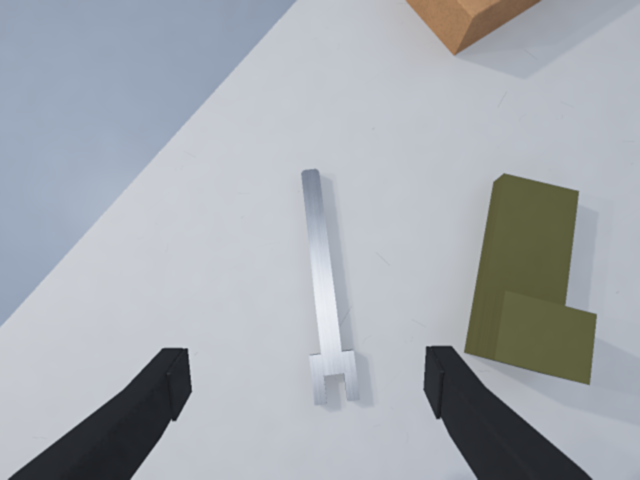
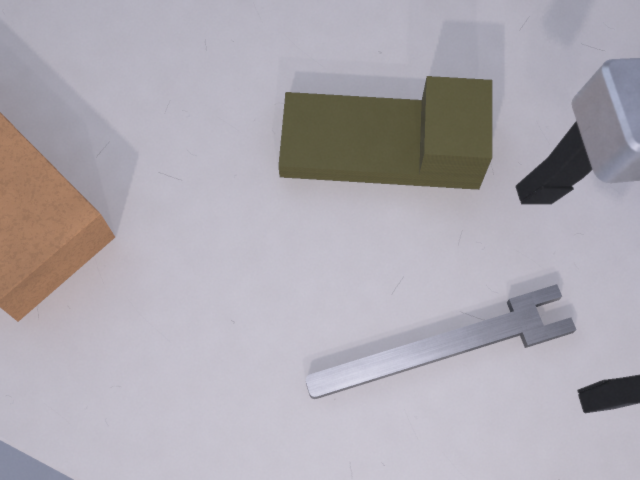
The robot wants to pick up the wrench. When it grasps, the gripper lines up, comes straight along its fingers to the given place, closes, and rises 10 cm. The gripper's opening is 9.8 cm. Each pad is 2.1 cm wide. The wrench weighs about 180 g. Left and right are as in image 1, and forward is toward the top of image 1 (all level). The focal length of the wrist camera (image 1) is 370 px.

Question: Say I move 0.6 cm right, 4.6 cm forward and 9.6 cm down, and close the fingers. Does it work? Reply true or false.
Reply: false
